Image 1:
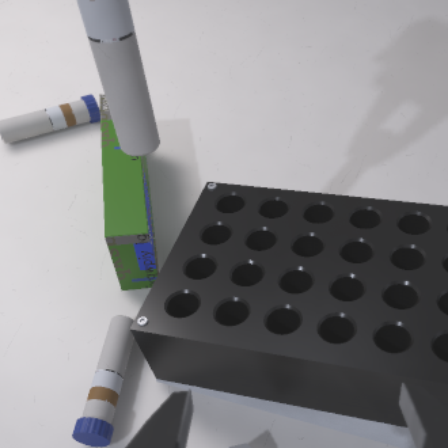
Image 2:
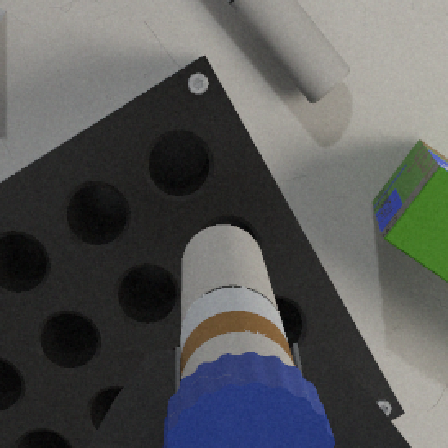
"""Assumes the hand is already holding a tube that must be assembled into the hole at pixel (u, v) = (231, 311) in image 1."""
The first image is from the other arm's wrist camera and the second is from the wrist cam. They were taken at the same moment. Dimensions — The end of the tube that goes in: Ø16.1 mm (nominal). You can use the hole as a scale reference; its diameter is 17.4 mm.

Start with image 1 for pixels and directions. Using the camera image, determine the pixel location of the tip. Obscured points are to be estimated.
(141, 146)

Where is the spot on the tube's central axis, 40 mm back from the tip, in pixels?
(110, 31)

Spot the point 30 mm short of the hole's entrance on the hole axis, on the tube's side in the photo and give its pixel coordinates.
(221, 269)

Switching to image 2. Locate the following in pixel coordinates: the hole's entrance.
(96, 216)

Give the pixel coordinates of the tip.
(222, 262)

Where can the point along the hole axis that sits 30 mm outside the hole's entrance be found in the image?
(84, 235)

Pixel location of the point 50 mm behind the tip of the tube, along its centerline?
(235, 359)

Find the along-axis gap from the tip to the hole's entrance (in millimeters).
79.8 mm

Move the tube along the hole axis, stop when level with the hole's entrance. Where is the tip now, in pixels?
(211, 202)

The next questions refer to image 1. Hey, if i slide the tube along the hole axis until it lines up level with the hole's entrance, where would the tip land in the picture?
(186, 284)

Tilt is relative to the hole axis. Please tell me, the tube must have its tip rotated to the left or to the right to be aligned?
To the right.

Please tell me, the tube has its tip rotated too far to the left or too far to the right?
Too far to the left.

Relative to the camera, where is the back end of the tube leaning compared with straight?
Away from the camera

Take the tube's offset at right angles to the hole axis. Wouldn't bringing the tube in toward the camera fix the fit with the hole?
Yes

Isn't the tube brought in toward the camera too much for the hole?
No

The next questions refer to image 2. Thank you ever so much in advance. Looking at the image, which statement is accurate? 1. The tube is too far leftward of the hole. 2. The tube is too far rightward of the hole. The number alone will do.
2

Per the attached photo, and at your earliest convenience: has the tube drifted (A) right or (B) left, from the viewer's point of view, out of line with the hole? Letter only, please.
A
